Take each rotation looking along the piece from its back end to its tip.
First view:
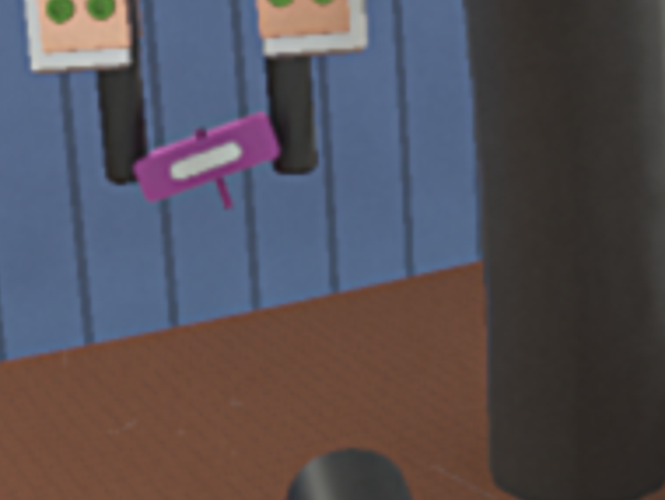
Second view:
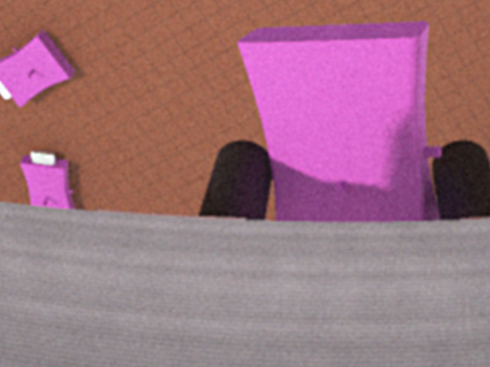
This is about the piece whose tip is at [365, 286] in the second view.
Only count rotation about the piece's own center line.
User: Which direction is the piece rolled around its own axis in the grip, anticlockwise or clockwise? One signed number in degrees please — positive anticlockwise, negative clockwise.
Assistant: -16

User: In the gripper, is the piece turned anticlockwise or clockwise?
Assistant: Clockwise
